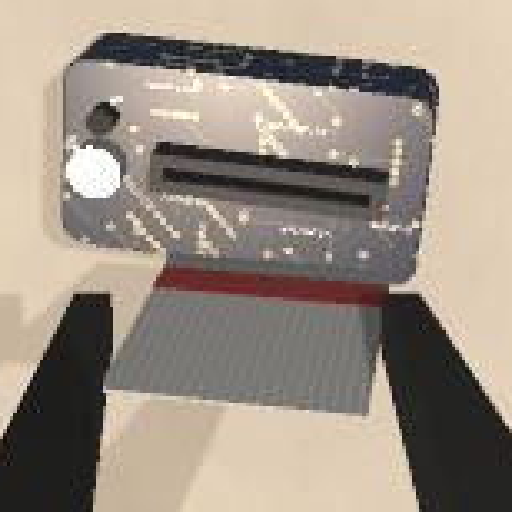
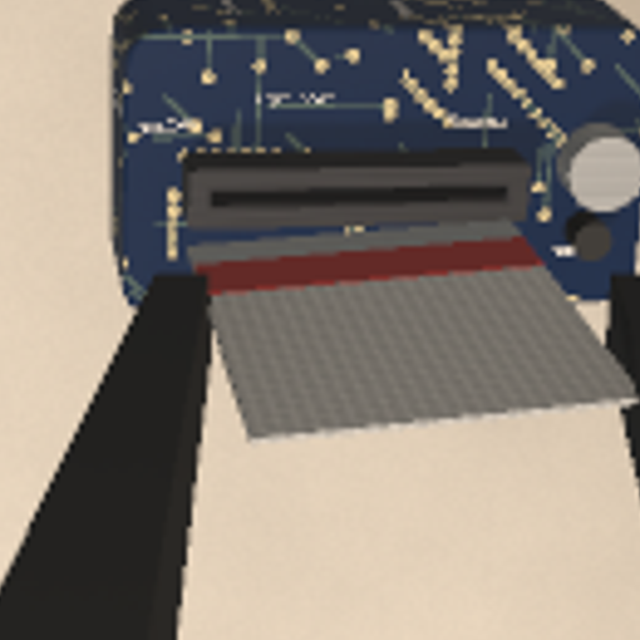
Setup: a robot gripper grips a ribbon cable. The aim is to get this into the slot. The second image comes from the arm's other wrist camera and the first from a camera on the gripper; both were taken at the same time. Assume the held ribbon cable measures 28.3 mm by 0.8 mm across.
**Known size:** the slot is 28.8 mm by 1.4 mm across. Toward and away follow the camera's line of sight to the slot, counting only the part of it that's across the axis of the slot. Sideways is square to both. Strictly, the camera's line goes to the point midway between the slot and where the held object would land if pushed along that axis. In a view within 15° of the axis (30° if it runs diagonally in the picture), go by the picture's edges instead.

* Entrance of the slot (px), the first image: (265, 187)
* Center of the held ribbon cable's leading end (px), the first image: (279, 264)
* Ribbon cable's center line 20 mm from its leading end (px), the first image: (253, 339)
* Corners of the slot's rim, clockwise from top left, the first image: (164, 169), (368, 196), (367, 205), (163, 178)
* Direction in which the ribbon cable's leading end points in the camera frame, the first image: [0.20, -0.43, 0.88]
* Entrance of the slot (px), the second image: (362, 196)
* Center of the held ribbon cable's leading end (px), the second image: (351, 236)
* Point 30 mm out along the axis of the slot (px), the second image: (440, 329)
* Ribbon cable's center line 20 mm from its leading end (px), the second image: (405, 335)
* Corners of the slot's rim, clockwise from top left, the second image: (212, 193), (507, 187), (506, 200), (212, 207)
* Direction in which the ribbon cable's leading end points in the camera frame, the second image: [-0.20, -0.38, 0.90]
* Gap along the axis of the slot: 17.3 mm
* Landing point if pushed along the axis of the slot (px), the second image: (313, 167)
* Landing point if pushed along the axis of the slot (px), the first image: (297, 212)

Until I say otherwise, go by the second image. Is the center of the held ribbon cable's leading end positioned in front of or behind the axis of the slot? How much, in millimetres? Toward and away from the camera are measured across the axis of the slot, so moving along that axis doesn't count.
5.1 mm in front

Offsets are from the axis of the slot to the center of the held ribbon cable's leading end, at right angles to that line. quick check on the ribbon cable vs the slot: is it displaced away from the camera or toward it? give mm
toward the camera, 5.1 mm

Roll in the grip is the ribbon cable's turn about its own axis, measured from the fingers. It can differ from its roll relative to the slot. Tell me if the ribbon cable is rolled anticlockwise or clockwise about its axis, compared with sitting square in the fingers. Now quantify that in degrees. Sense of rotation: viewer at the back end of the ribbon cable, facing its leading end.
0°

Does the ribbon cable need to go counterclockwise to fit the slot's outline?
No

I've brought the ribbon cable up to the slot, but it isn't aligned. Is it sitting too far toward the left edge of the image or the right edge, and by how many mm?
The left edge, 2.6 mm

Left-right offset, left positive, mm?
2.6 mm

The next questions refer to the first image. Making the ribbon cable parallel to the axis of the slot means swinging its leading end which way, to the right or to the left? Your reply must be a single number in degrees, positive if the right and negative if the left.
0
